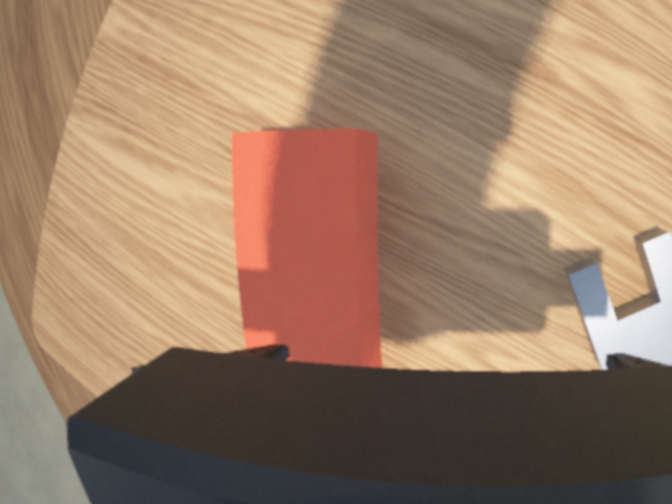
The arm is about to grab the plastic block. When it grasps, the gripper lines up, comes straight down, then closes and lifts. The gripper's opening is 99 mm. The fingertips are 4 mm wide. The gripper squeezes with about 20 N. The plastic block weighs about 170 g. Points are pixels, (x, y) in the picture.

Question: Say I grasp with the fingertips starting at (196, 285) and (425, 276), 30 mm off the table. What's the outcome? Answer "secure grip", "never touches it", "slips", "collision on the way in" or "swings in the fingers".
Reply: secure grip
